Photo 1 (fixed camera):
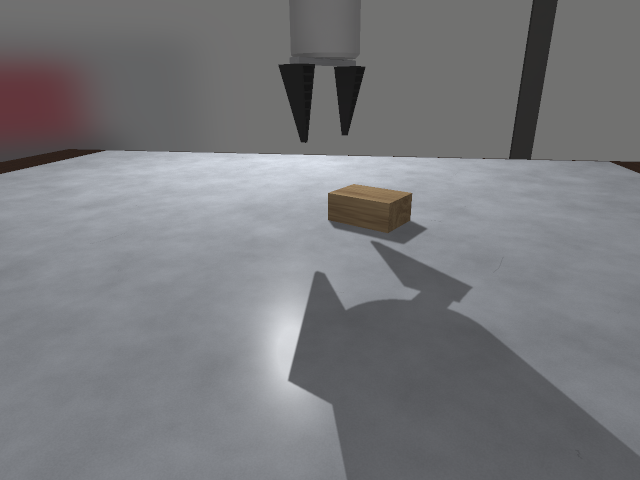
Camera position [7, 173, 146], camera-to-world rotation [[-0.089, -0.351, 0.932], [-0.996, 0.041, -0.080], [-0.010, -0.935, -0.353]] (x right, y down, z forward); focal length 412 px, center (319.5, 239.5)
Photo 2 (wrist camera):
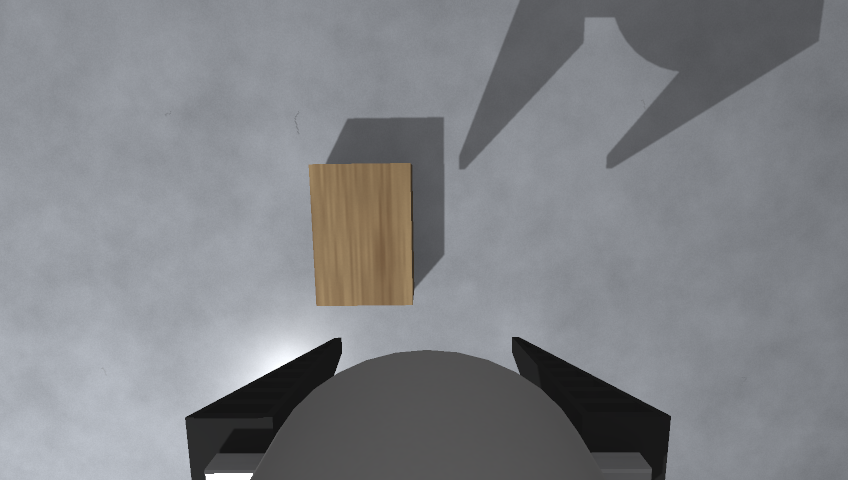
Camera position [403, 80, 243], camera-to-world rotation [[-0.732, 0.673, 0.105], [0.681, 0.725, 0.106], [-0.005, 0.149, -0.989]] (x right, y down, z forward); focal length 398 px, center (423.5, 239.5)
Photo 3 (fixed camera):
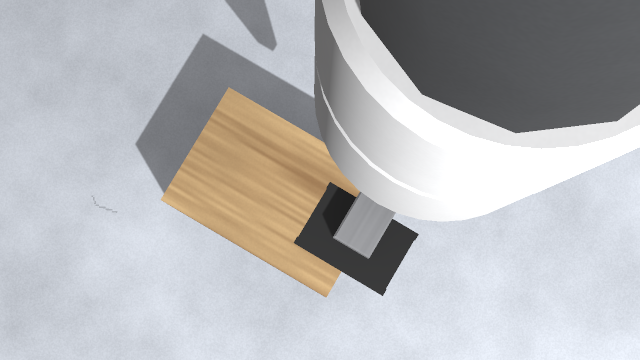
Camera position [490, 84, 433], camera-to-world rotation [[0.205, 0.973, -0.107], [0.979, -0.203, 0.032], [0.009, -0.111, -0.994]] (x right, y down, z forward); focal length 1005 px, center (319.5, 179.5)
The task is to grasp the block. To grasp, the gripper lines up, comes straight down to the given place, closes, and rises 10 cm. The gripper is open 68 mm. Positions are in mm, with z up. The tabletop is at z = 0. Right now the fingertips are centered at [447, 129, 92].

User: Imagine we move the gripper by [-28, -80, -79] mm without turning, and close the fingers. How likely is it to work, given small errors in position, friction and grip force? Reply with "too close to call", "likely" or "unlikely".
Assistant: too close to call
